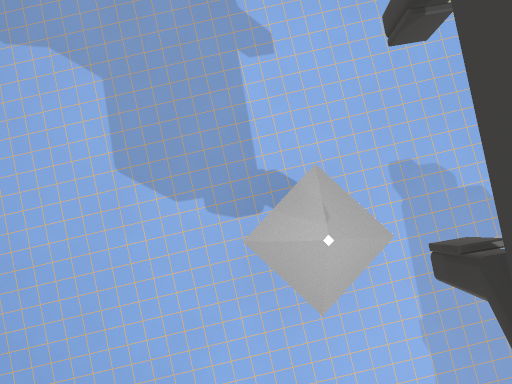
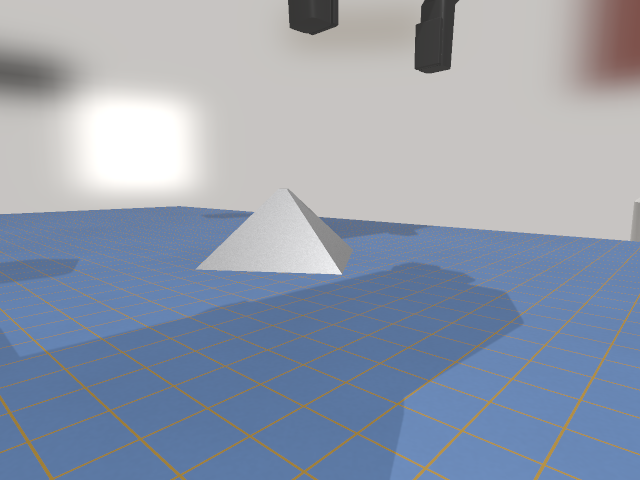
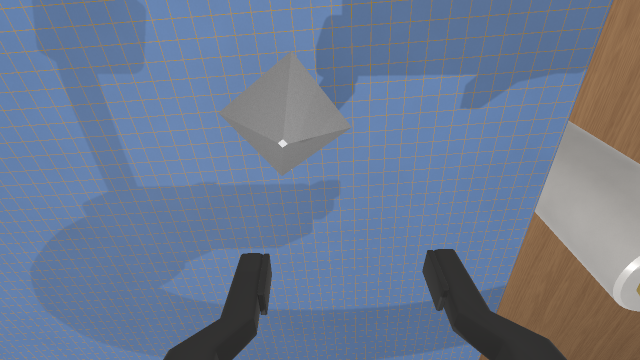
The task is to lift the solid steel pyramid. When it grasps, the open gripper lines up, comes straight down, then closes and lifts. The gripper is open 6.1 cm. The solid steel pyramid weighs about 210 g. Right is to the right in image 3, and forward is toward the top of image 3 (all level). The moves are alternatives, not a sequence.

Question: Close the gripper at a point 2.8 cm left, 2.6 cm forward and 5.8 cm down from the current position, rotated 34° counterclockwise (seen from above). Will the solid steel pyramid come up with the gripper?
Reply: No

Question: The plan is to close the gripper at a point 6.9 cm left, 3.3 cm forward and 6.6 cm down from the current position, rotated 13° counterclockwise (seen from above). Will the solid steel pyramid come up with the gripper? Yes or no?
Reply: No
